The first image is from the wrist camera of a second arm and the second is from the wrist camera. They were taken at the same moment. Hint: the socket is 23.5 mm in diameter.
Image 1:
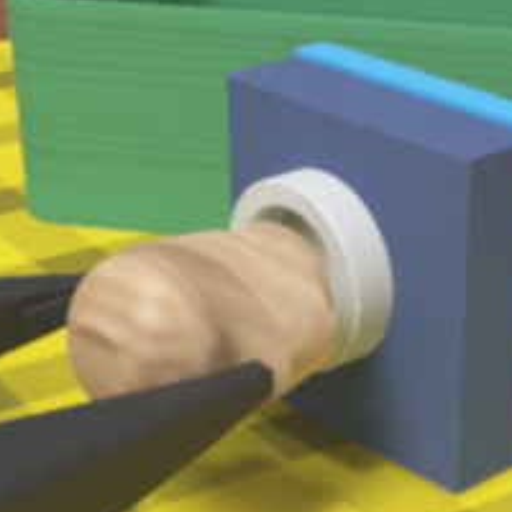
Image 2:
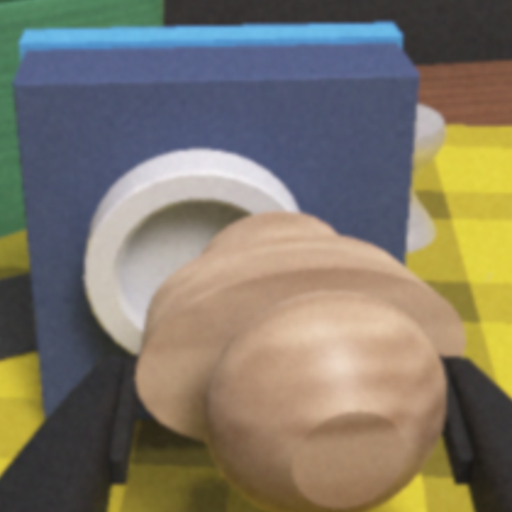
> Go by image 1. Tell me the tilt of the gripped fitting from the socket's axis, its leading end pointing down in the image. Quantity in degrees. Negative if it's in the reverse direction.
-2

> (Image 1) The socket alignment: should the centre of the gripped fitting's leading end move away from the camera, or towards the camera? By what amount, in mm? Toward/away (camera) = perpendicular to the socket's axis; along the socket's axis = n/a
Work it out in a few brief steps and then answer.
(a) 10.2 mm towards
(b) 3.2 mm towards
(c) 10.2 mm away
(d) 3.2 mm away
Image 1: leading end at (281, 290), socket at (289, 278)
Image 2: leading end at (270, 284), socket at (199, 276)
Let g be the gap along the axis, d the offset away from image 1's camera, and s the offset downward in image 1
s ≈ 1.4 mm
In image 1 it looks 1.9 mm out along the axis: 0.81 g + 0.59 d = 1.9
In image 2 it looks 9.7 mm across the axis (right is positive): -0.89 d + 0.46 s = 9.7
Solving: g = 9.8 mm, d = -10.2 mm
Answer: c

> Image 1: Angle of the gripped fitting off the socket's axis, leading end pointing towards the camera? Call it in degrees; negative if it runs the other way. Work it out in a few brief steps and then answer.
If it were straight, the gripped fitting would be seen about 54° from end-on
It's seen about 48° from end-on
Its rear end leans 54 - 48 = 6° towards the camera, so its leading end points away from the camera
Answer: -6

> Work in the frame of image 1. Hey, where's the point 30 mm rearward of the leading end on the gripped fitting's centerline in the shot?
(143, 345)

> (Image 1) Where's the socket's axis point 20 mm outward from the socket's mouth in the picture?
(196, 311)

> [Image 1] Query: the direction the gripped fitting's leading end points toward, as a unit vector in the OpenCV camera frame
[0.64, -0.34, 0.69]

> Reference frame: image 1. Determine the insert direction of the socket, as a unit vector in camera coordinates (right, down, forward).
[0.73, -0.33, 0.61]

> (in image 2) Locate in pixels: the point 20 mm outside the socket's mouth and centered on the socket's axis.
(205, 352)

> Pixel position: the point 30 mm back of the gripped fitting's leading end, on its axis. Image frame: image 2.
(326, 409)

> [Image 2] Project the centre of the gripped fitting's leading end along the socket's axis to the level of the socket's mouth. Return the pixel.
(264, 250)

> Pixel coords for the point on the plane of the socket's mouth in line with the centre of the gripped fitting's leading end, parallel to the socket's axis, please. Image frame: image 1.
(327, 274)
